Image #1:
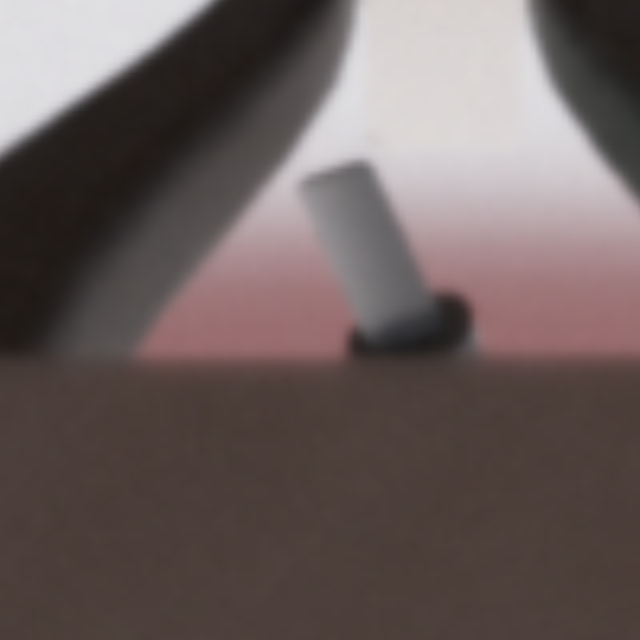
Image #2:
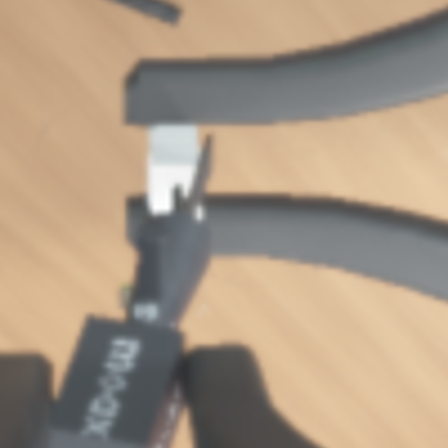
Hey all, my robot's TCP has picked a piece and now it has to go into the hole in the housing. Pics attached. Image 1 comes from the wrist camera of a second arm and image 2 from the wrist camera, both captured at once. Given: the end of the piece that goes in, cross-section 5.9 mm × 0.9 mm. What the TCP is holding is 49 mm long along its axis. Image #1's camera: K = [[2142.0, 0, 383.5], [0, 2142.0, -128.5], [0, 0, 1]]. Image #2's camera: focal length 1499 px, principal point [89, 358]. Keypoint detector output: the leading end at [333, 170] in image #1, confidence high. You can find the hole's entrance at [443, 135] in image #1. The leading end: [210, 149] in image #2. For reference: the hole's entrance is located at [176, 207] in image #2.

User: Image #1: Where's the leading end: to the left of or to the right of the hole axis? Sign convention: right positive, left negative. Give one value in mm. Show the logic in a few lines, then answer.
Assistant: Leading end at [333, 170], hole at [443, 135]
Gap along the axis ≈ 1.0 mm
Pushed straight in, it lands at [332, 157]
Its miss has a component of 111.4 px left
Scale that way ≈ 14.14 px/mm
Offset = 111.4 / 14.14 = 7.9 mm
Final answer: -7.9
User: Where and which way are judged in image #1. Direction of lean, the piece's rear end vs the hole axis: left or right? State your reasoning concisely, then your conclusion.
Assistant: Leading end at [333, 170]
10 mm back along its center line: [380, 273]
If it were straight, that would be at [336, 301]
The difference has a component of 44.5 px right
At about 13.95 px/mm, that's 44.5 / 13.95 = 3.2 mm
Its rear end leans asin(3.2 / 10) = 19° that way, so its leading end points left
Final answer: Right
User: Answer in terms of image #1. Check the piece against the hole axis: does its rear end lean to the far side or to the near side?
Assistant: Far side
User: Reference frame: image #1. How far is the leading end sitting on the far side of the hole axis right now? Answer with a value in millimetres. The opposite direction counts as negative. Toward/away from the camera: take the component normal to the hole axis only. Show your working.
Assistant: Image #1: leading end at [333, 170], hole at [443, 135]
Image #2: leading end at [210, 149], hole at [176, 207]
Let g be the gap along the axis, d the offset away from image #1's camera, and s the offset to the right in image #1
s ≈ -7.9 mm
In image #1 it looks 2.4 mm out along the axis: 0.93 g - 0.36 d - 0.01 s = 2.4
In image #2 it looks 4.5 mm across the axis (right is positive): -1.0 d - 0.09 s = 4.5
Solving: g = 1.0 mm, d = -3.8 mm
Final answer: -3.8
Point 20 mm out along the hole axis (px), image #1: [446, 389]
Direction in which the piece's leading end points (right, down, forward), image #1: [-0.33, -0.81, -0.48]
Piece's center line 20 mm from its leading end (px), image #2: [169, 268]
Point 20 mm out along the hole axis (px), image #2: [182, 283]
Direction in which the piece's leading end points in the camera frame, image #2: [0.27, -0.73, 0.62]
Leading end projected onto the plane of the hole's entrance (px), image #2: [209, 146]
